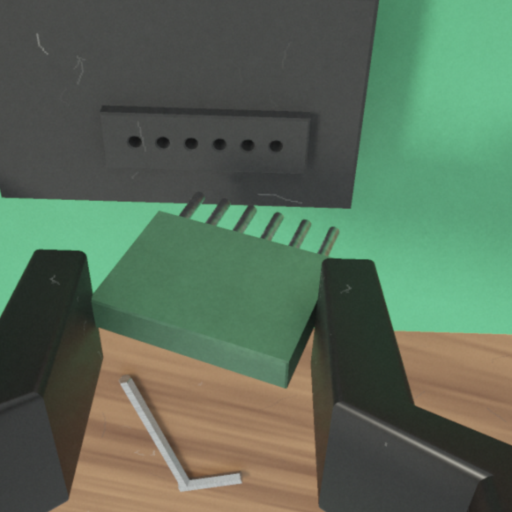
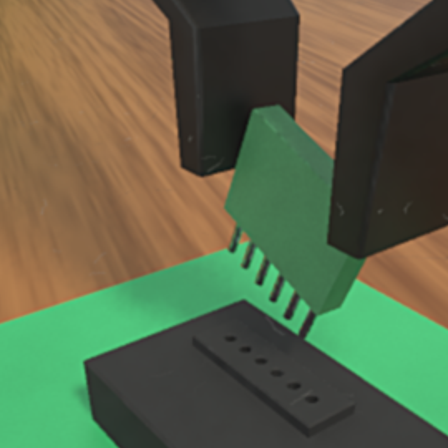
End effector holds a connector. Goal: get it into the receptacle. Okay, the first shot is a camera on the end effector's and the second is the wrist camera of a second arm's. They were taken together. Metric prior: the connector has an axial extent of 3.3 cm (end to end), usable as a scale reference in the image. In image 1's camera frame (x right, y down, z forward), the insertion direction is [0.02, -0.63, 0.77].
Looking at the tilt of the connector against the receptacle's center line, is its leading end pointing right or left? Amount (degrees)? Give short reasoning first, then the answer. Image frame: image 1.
Leading end at (265, 213)
30 mm back along its center line: (192, 331)
If it were straight, that would be at (263, 336)
The difference has a component of 71.0 px left
At about 6.85 px/mm, that's 71.0 / 6.85 = 10.4 mm
Its tail end leans asin(10.4 / 30) = 20° that way, so its leading end points right
So: right, 20 deg
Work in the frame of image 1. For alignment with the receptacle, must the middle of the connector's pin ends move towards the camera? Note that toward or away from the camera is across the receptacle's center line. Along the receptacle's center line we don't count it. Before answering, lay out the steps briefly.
Image 1: leading end at (265, 213), receptacle at (205, 144)
Image 2: leading end at (266, 290), receptacle at (268, 366)
Let g be the gap along the axis, d the offset away from image 1's camera, and s the offset to the right in image 1
s ≈ 11.5 mm
In image 1 it looks 10.3 mm out along the axis: 0.52 g + 0.85 d - 0.07 s = 10.3
In image 2 it looks 15.5 mm out along the axis: 0.81 g + 0.35 d + 0.47 s = 15.5
Solving: g = 9.3 mm, d = 7.4 mm
So: yes
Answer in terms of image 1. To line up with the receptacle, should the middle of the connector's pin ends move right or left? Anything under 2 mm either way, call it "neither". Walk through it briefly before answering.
Leading end at (265, 213), receptacle at (205, 144)
Gap along the axis ≈ 9.3 mm
Pushed straight in, it lands at (265, 183)
Its miss has a component of 62.7 px right
Scale that way ≈ 5.46 px/mm
Offset = 62.7 / 5.46 = 11.5 mm
So: left
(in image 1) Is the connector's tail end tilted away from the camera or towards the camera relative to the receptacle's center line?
away
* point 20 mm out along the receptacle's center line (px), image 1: (196, 210)
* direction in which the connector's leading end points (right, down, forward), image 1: [0.36, -0.62, 0.69]
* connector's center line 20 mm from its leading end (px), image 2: (296, 215)
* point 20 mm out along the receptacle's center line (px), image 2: (271, 276)
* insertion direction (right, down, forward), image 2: [-0.01, 0.81, 0.59]
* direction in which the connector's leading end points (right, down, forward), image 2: [-0.26, 0.61, 0.75]
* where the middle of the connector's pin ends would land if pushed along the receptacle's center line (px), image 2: (265, 328)
